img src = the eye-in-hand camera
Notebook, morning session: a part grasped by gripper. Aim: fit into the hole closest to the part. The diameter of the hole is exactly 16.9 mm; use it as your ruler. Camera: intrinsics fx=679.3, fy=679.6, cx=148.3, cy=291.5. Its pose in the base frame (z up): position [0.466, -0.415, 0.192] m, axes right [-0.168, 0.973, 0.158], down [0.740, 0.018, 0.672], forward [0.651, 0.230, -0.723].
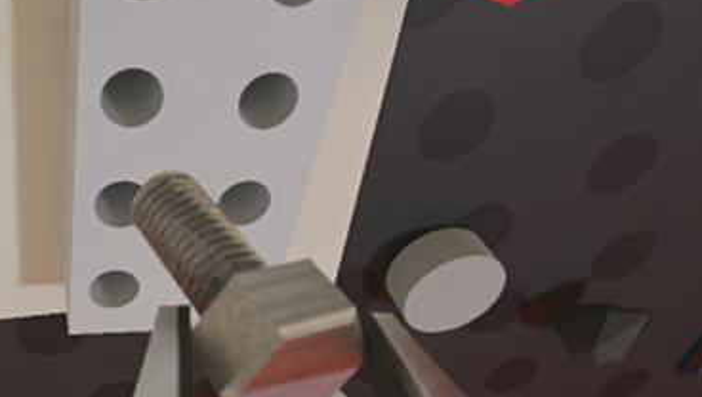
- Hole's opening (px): x=132, y=98
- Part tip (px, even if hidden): x=163, y=201
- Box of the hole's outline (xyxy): [100, 68, 163, 127]
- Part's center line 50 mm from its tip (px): x=293, y=368
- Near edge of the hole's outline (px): x=123, y=69
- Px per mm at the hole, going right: 3.8
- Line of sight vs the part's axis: 43 deg
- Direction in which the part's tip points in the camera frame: [-0.41, -0.63, 0.66]
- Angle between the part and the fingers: 29 deg
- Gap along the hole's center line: 47.9 mm
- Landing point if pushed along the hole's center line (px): x=132, y=96
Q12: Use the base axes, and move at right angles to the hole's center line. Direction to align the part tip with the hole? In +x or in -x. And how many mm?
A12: +x, 0.8 mm
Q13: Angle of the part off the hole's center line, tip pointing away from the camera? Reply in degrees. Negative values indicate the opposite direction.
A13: -4
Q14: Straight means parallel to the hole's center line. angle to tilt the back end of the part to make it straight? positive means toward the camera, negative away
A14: +4°
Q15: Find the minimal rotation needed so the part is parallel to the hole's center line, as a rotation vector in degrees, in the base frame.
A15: [15, 2, 0]
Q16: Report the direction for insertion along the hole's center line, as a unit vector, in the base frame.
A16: [0.00, 0.00, -1.00]
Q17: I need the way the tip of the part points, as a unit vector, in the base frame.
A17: [0.03, -0.25, -0.97]
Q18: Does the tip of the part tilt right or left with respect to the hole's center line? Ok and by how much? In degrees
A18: Left, 14 deg
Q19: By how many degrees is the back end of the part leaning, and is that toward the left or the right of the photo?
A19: 14°, toward the right.
